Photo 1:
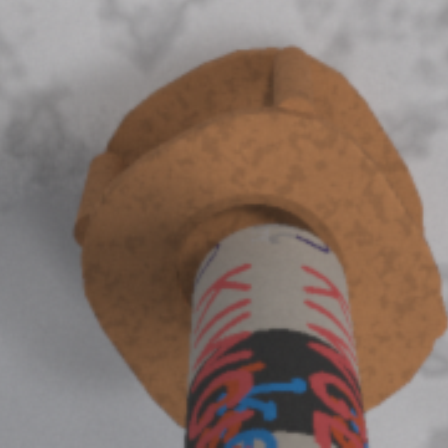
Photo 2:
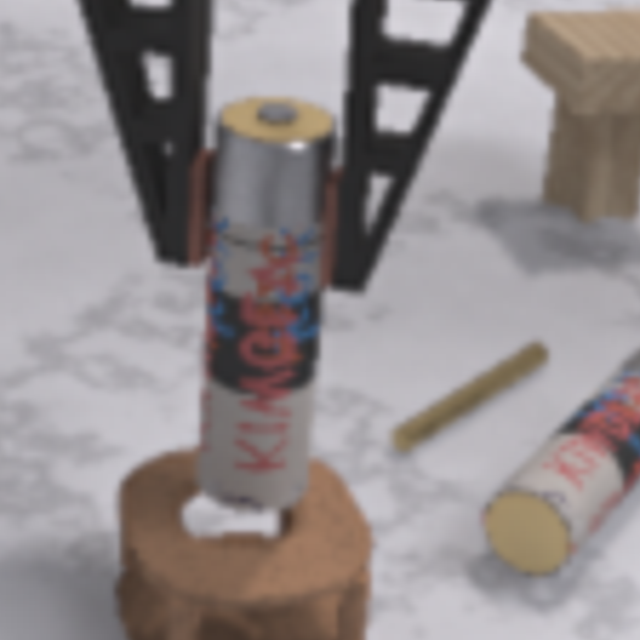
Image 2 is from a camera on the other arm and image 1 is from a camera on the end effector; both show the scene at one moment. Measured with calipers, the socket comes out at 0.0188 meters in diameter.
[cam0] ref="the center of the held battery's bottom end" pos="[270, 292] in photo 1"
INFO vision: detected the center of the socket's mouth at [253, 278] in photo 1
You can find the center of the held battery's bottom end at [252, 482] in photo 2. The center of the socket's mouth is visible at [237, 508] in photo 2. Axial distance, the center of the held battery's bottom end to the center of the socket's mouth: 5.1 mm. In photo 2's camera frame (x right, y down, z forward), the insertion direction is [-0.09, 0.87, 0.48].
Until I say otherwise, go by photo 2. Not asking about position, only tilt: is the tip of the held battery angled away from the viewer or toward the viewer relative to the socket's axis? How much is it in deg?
0 deg
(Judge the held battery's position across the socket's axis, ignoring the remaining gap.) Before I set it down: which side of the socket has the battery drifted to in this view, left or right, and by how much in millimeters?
Right, 2.2 millimeters
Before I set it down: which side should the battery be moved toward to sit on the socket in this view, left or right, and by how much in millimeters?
Left, 2.2 millimeters
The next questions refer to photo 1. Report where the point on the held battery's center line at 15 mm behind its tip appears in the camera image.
[273, 366]
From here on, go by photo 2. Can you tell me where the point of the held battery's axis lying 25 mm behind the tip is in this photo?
[261, 351]
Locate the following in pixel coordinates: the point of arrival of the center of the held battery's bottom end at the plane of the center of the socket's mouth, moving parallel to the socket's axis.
[251, 507]
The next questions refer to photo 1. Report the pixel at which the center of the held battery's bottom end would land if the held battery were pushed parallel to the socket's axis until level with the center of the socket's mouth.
[269, 270]
